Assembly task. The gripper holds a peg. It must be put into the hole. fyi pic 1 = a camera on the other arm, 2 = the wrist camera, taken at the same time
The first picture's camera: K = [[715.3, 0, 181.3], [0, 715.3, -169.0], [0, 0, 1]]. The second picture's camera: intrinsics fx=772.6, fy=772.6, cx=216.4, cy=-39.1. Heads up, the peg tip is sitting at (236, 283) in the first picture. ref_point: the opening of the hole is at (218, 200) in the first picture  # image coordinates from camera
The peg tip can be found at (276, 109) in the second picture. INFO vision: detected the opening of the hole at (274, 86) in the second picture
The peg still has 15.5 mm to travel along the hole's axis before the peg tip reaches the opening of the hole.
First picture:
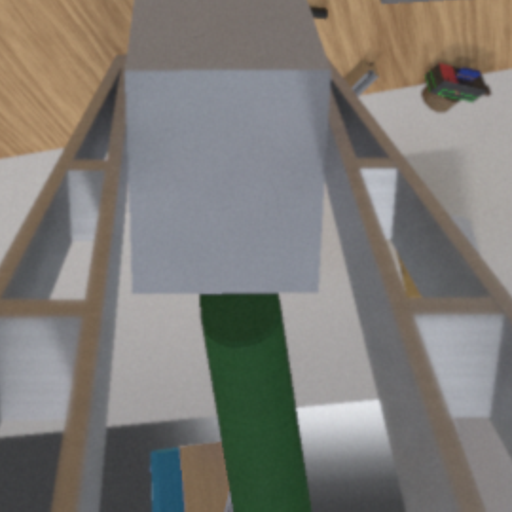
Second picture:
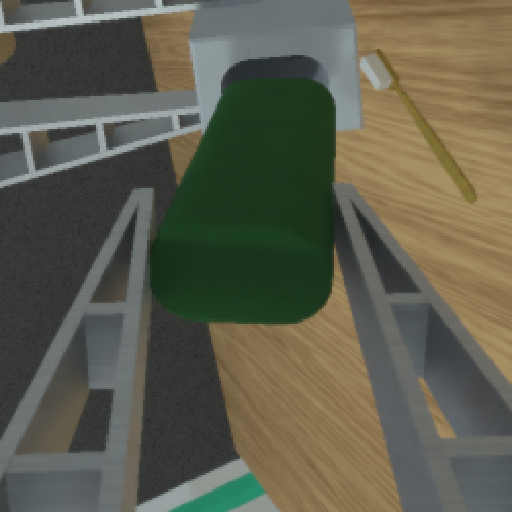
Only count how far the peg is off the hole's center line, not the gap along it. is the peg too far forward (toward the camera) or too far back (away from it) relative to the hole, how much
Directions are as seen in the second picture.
too far forward, 3 mm
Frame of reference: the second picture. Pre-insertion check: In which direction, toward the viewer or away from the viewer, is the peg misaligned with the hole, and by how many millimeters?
Toward the viewer, 3 mm
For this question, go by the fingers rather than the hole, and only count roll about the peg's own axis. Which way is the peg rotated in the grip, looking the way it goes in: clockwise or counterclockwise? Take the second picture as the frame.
counterclockwise
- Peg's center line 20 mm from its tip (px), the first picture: (254, 395)
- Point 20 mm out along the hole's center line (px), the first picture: (217, 307)
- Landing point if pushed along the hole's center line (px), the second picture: (273, 73)
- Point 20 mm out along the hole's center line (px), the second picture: (279, 136)
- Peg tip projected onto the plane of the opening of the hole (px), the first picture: (238, 199)
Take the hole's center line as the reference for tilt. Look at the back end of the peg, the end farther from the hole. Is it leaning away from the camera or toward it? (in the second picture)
Toward it
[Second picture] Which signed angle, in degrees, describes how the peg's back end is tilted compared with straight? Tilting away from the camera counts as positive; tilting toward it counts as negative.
-8°
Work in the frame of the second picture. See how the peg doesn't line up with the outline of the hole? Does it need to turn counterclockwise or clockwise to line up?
counterclockwise
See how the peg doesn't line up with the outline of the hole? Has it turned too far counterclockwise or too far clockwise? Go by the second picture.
clockwise
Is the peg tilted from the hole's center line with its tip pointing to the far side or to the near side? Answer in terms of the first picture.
Far side
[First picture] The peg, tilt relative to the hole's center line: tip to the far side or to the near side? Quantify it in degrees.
Far side, 6 deg
